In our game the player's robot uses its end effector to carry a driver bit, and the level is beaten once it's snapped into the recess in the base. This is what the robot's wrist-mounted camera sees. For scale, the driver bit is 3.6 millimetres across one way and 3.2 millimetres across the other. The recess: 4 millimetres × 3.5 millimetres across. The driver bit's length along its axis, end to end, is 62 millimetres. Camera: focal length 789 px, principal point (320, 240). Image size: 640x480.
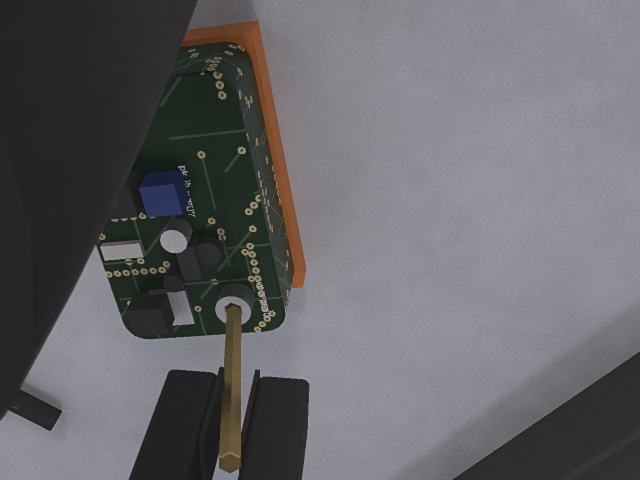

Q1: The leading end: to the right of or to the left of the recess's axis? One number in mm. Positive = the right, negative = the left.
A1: 0.3
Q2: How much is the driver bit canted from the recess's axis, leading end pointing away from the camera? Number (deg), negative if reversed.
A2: 19
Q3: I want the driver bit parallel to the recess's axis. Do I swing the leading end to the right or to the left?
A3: Right
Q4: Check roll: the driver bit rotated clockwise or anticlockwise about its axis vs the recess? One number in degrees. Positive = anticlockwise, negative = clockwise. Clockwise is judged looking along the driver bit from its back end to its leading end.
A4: -11
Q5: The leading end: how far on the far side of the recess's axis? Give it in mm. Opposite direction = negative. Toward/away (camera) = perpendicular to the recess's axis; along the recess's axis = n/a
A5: -2.5
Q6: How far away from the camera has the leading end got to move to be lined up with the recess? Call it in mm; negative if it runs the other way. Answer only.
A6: 2.5
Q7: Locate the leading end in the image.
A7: (234, 312)
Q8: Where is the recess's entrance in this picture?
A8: (233, 311)
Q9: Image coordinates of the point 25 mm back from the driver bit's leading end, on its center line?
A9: (232, 359)
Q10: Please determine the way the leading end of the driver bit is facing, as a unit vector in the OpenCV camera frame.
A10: [-0.09, -0.26, 0.96]
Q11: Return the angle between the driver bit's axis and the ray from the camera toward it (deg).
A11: 21 degrees
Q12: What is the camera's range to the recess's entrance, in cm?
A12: 18.0 cm
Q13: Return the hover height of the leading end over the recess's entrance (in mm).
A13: 3.6 mm
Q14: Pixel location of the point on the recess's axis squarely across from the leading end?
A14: (230, 320)
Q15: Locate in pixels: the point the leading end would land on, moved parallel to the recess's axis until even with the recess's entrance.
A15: (237, 303)
